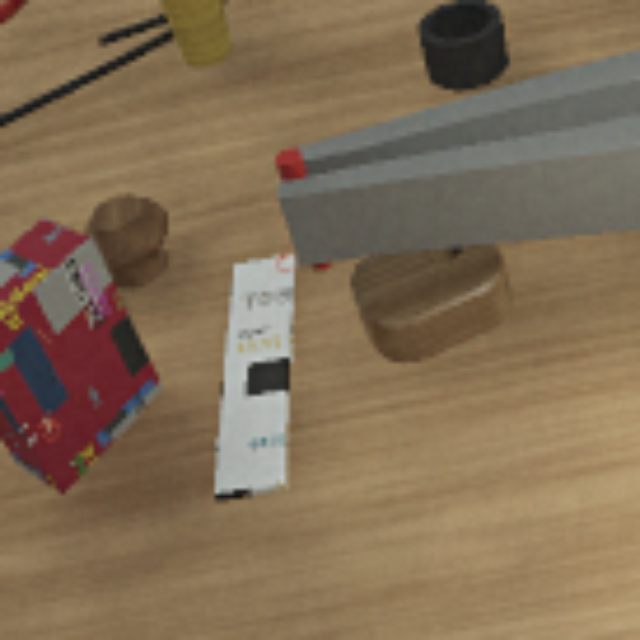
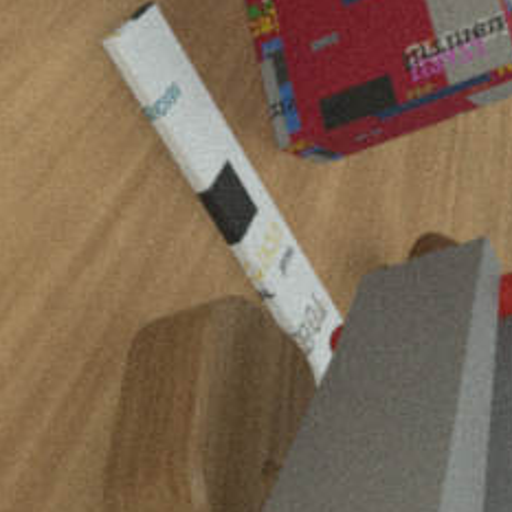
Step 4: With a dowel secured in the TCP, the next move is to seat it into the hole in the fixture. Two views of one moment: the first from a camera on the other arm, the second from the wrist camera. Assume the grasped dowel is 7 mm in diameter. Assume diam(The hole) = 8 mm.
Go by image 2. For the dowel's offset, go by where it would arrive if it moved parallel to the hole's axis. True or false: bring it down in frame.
True
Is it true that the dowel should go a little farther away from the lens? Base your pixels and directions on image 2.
No
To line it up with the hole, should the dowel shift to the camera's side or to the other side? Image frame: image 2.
the camera's side
